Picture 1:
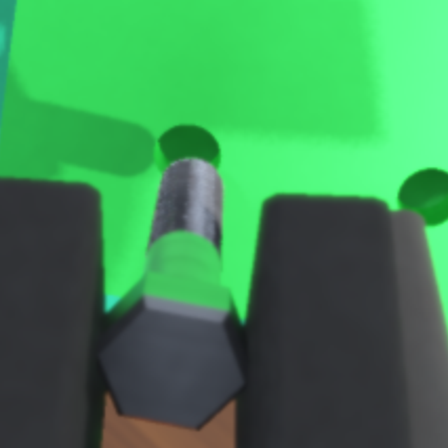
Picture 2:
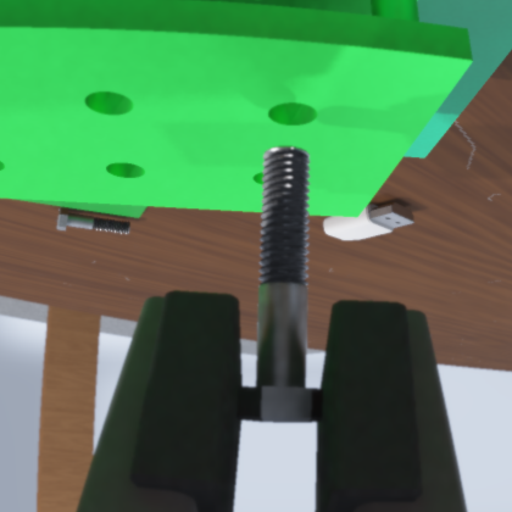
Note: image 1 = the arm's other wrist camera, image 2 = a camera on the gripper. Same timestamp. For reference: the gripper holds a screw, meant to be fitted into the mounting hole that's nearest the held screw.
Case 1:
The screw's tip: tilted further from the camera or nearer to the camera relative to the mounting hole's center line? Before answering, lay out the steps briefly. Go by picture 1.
If it were straight, the screw would be seen about 24° from end-on
It's seen about 21° from end-on
Its rear end leans 24 - 21 = 3° nearer to the camera, so its tip points further from the camera
Answer: Further
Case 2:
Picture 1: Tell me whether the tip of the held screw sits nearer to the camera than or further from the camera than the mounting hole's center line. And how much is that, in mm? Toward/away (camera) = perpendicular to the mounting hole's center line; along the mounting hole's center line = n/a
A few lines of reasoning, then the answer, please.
Picture 1: tip at [191, 187], mounting hole at [187, 155]
Picture 2: tip at [286, 153], mounting hole at [292, 114]
Let g be the gap along the axis, d the offset away from picture 1's camera, and s the offset to the right in picture 1
s ≈ 0.6 mm
In picture 1 it looks 2.3 mm out along the axis: 0.38 g + 0.93 d - 0.01 s = 2.3
In picture 2 it looks 4.1 mm out along the axis: 0.88 g - 0.47 d - 0.04 s = 4.1
Solving: g = 4.9 mm, d = 0.5 mm
Answer: 0.5 mm further
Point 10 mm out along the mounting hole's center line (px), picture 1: [179, 208]
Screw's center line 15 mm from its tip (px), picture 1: [182, 272]
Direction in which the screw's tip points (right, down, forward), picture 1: [0.05, -0.23, 0.97]
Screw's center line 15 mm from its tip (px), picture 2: [283, 296]
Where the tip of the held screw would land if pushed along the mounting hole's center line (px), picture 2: [287, 112]
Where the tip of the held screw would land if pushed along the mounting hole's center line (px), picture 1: [194, 162]
